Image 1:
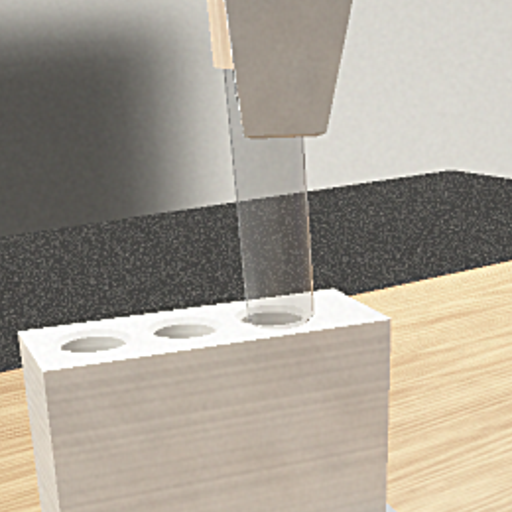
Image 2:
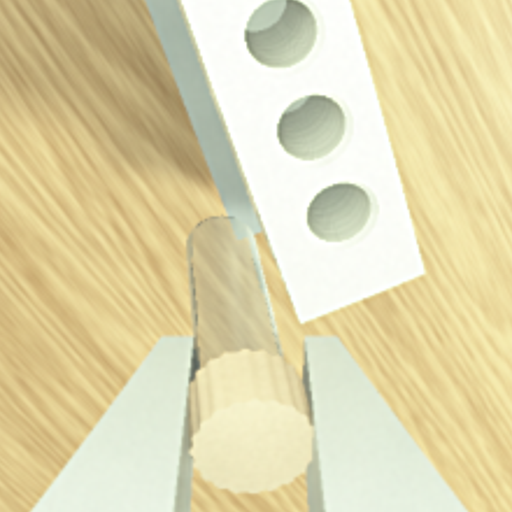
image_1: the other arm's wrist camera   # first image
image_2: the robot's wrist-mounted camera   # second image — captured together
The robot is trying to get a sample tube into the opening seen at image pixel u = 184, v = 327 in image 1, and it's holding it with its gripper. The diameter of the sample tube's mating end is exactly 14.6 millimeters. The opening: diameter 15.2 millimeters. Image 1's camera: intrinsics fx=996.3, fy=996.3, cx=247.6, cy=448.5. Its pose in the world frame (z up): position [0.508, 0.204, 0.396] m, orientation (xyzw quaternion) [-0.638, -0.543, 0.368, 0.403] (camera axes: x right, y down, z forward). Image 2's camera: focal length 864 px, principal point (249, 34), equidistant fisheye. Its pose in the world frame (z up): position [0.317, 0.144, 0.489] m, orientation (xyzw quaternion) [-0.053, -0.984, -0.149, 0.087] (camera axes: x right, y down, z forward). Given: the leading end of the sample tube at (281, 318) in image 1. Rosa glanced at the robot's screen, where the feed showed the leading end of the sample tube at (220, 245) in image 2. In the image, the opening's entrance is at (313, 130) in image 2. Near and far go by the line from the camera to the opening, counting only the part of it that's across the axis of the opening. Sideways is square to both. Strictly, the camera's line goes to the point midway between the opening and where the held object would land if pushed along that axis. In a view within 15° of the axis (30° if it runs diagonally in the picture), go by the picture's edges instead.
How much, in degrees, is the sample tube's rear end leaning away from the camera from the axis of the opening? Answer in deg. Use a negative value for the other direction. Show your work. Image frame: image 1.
If it were straight, the sample tube would be seen about 74° from end-on
It's seen about 69° from end-on
Its rear end leans 74 - 69 = 5° nearer to the camera, so its tip points further from the camera
So: -5

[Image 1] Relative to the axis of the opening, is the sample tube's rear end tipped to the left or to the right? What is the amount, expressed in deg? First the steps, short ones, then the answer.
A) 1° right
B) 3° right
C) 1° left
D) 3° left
Tip at (281, 318)
30 mm back along its center line: (270, 180)
If it were straight, that would be at (278, 177)
The difference has a component of 8.9 px to the left
At about 4.89 px/mm, that's 8.9 / 4.89 = 1.8 mm
Its rear end leans asin(1.8 / 30) = 3° that way, so its tip points to the right
So: D

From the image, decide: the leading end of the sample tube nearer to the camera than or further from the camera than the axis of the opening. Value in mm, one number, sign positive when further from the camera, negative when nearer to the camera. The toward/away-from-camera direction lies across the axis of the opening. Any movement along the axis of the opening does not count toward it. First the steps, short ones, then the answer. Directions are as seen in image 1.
Image 1: tip at (281, 318), opening at (184, 327)
Image 2: tip at (220, 245), opening at (313, 130)
Let g be the gap along the axis, d the offset away from image 1's camera, and s the offset to the right in image 1
s ≈ 22.1 mm
In image 1 it looks 0.8 mm out along the axis: 0.96 g + 0.29 d - 0.01 s = 0.8
In image 2 it looks -29.3 mm across the axis (right is positive): 0.83 d - 0.56 s = -29.3
Solving: g = 7.2 mm, d = -20.4 mm
So: -20.4

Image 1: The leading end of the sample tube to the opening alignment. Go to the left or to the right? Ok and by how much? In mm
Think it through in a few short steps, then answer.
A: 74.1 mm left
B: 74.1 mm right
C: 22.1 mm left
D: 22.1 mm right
Tip at (281, 318), opening at (184, 327)
Gap along the axis ≈ 7.3 mm
Pushed straight in, it lands at (281, 350)
Its miss has a component of 96.0 px to the right
Scale that way ≈ 4.35 px/mm
Offset = 96.0 / 4.35 = 22.1 mm
So: C
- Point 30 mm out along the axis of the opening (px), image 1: (177, 199)
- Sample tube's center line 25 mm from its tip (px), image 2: (230, 306)
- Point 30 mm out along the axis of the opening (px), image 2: (355, 194)
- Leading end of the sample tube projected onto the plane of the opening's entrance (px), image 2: (215, 228)
